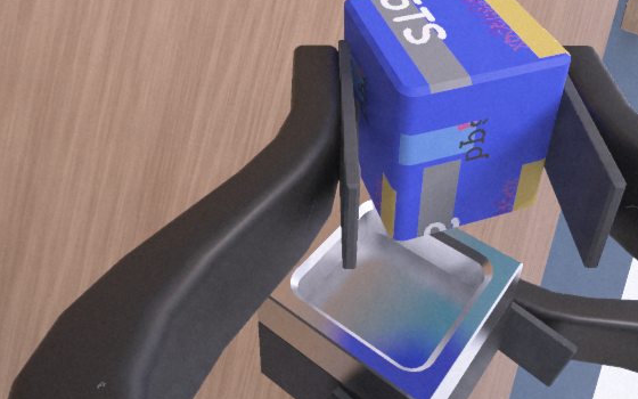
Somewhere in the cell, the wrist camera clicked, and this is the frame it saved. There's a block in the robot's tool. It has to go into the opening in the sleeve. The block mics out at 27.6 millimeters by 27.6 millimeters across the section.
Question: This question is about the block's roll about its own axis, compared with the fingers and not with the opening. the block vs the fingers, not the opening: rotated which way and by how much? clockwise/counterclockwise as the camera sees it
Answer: counterclockwise, 17°
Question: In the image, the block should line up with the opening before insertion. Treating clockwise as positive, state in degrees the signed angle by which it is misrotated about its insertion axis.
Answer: +35°
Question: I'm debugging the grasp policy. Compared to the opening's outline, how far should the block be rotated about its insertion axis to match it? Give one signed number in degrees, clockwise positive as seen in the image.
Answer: -35°
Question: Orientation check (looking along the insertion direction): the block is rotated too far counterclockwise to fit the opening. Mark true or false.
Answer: False
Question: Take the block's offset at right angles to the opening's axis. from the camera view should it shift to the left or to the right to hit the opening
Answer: to the left
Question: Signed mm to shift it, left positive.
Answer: 5 mm
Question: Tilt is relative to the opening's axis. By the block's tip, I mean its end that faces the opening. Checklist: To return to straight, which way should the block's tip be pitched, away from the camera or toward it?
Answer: The tip should be pitched 3° toward the camera.
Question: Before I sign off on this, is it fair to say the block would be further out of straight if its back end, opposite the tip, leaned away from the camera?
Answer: No
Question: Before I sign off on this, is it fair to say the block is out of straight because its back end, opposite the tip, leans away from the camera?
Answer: No
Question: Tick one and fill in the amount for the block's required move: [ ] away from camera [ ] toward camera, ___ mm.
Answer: Toward camera, 3 mm
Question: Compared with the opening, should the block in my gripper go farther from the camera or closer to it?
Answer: It should go closer to the camera.
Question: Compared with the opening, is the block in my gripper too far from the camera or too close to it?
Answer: It's too far from the camera.
